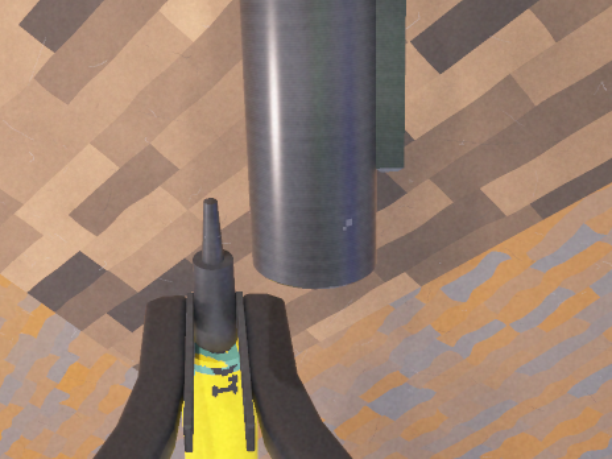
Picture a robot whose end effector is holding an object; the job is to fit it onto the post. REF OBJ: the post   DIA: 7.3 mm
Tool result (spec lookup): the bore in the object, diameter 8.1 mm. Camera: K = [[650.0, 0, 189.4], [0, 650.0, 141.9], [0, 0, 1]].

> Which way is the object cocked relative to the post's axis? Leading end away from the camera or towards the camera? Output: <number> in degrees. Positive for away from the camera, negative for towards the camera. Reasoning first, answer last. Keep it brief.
Leading end at [313, 261]
20 mm back along its center line: [308, 61]
If it were straight, that would be at [318, 66]
The difference has a component of 8.2 px away from the camera
At about 3.17 px/mm, that's 8.2 / 3.17 = 2.6 mm
Its tail end leans asin(2.6 / 20) = 7° that way, so its leading end points towards the camera
Answer: -7

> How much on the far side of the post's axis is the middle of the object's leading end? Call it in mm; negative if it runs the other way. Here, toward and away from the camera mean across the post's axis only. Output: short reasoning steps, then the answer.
Leading end at [313, 261], post at [210, 201]
Gap along the axis ≈ 10.7 mm
Pushed straight on, it lands at [311, 348]
Its miss has a component of 142.1 px towards the camera
Scale that way ≈ 4.19 px/mm
Offset = 142.1 / 4.19 = 33.9 mm
Answer: -33.9

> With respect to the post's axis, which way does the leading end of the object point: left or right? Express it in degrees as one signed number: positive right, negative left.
2

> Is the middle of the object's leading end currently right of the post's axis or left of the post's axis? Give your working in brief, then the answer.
Leading end at [313, 261], post at [210, 201]
Gap along the axis ≈ 10.7 mm
Pushed straight on, it lands at [311, 348]
Its miss has a component of 94.7 px right
Scale that way ≈ 7.7 px/mm
Offset = 94.7 / 7.7 = 12.3 mm
Answer: right

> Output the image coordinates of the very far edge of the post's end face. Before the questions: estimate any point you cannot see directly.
[210, 197]

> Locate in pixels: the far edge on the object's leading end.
[308, 237]

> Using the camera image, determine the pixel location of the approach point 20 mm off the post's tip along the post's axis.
[204, 77]

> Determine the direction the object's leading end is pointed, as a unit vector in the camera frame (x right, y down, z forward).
[0.07, 0.97, 0.25]
